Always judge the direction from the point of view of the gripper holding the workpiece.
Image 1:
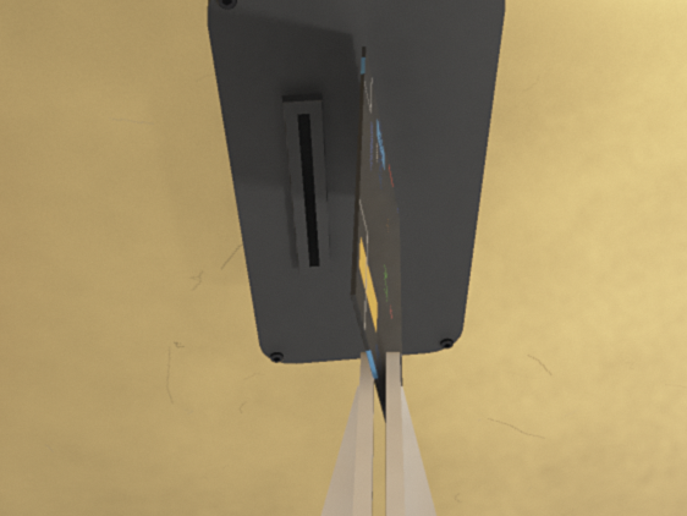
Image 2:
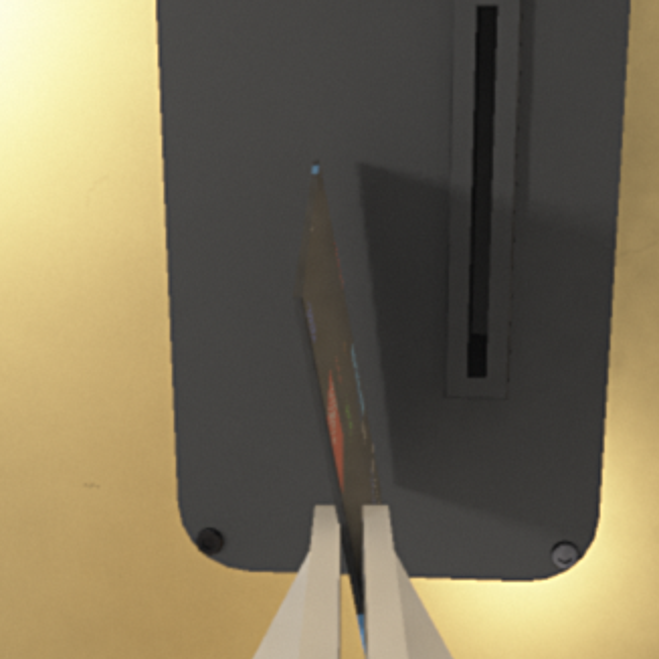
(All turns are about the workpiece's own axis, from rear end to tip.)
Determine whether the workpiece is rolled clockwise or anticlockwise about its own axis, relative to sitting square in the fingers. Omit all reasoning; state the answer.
Anticlockwise

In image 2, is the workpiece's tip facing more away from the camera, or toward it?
Away

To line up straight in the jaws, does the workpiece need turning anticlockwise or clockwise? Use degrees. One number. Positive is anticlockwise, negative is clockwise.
-10.0
